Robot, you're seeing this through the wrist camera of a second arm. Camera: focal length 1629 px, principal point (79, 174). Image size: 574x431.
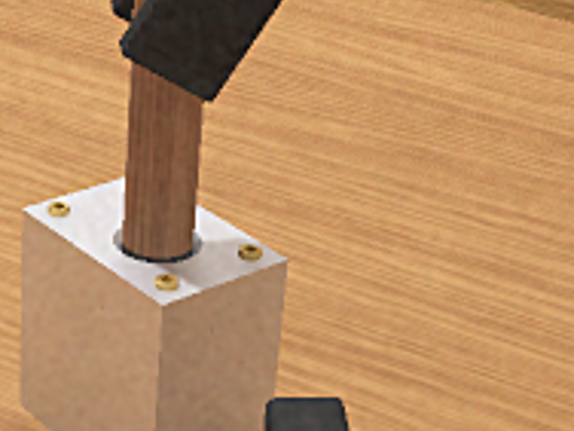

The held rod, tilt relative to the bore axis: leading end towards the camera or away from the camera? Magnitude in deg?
0 degrees
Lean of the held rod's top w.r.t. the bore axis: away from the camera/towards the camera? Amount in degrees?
0 degrees
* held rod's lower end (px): (157, 240)
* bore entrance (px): (157, 241)
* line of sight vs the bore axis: 61 degrees
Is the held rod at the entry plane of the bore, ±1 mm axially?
yes
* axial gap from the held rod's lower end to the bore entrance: 0.2 mm
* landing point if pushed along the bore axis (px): (157, 241)
